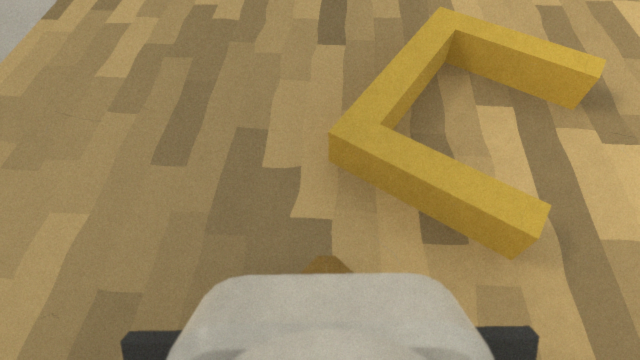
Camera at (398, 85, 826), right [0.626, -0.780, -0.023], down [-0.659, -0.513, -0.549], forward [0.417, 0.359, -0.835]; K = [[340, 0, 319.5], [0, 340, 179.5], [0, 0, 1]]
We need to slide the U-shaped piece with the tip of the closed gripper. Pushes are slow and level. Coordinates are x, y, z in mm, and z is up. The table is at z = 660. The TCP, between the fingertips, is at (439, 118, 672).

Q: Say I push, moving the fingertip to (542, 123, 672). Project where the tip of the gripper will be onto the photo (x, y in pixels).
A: (427, 128)

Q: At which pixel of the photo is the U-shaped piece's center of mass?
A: (446, 100)

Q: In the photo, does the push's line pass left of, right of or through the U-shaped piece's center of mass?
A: Through it

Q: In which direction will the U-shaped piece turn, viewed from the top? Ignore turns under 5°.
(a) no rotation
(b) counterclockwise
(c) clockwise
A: a

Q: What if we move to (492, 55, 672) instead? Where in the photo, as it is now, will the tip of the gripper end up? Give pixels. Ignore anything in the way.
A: (504, 262)
